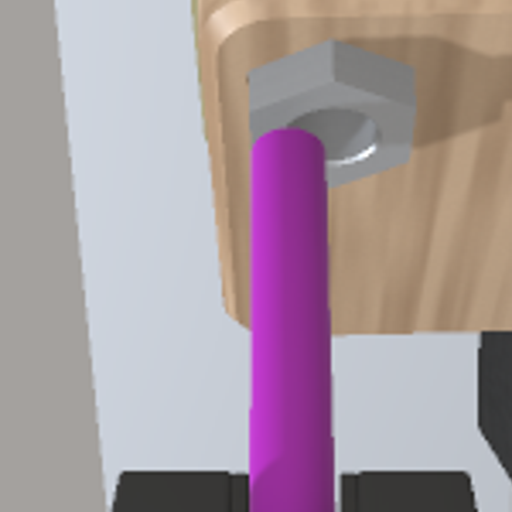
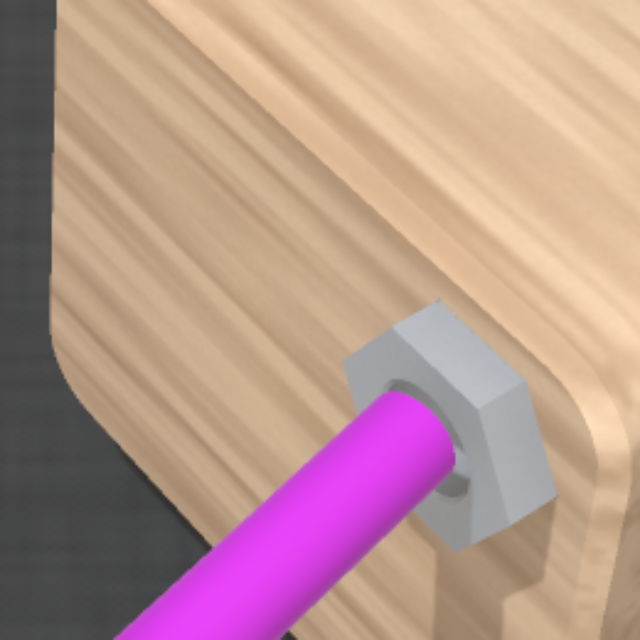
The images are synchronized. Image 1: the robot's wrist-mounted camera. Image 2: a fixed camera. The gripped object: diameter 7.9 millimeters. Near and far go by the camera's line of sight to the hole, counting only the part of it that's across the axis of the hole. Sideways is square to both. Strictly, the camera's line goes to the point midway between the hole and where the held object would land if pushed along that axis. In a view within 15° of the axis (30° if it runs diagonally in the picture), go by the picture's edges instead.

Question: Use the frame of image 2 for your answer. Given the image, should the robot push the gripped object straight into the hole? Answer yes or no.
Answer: No. Swing the gripped object's rear end 10° up in the image and 7° away from the camera, pivoting on its tip. Move the gripped object 0.7 mm down in the image and 5.0 mm away from the camera. Then slide it straight in.
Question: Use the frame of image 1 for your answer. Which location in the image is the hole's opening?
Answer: [331, 137]
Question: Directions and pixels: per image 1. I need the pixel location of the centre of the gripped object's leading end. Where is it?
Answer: [288, 155]
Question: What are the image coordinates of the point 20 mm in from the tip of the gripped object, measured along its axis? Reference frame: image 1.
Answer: [290, 305]
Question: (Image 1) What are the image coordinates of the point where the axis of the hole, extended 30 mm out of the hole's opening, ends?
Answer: [341, 395]
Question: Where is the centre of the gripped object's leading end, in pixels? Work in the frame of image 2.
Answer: [413, 435]
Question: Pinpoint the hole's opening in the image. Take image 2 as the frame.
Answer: [423, 441]
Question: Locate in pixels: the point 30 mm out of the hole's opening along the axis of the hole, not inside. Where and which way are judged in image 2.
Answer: [119, 625]
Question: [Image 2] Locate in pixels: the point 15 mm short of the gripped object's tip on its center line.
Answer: [291, 550]
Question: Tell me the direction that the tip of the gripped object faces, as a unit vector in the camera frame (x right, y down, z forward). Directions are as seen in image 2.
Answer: [0.67, -0.42, 0.61]
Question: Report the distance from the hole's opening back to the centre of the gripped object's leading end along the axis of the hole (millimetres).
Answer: 3.2
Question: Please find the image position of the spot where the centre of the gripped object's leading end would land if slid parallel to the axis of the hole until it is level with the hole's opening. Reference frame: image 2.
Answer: [444, 416]
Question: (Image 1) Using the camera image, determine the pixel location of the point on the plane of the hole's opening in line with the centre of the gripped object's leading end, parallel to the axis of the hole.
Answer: [287, 129]
